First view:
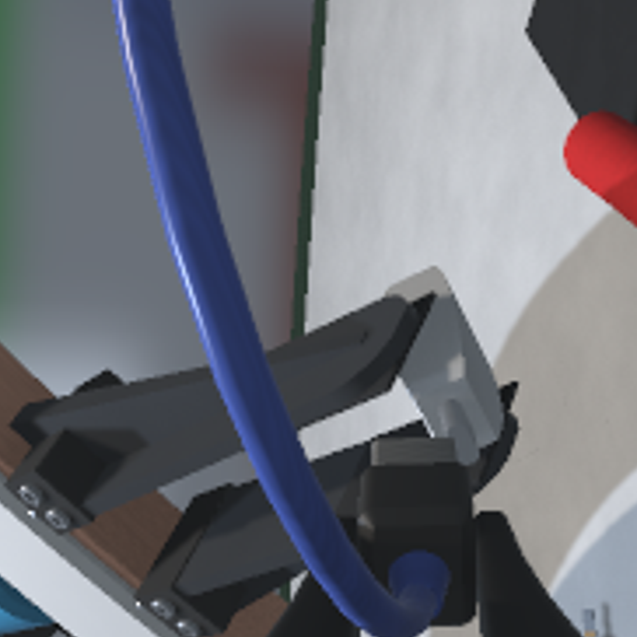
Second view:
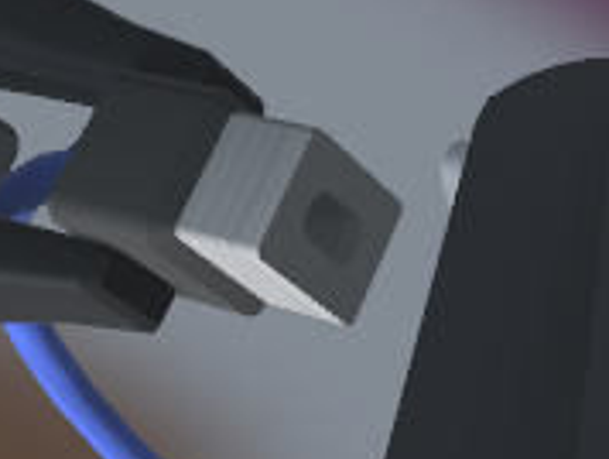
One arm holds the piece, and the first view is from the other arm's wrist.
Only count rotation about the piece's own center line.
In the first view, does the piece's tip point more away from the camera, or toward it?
Toward
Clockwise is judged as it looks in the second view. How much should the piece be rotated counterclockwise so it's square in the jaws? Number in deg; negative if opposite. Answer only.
-15
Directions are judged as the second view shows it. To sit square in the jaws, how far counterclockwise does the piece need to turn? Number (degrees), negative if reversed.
-15
